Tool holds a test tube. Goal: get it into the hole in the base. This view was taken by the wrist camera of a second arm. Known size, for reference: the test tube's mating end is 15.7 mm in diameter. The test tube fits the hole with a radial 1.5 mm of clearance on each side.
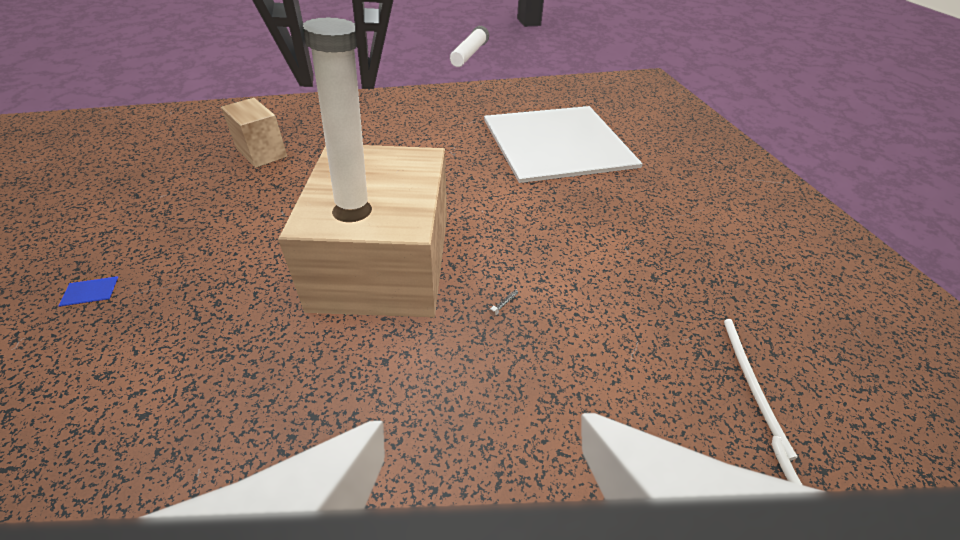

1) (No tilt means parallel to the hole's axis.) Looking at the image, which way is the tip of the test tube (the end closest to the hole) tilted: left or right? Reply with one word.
left
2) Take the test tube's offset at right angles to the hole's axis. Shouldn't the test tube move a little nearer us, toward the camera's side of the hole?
Yes
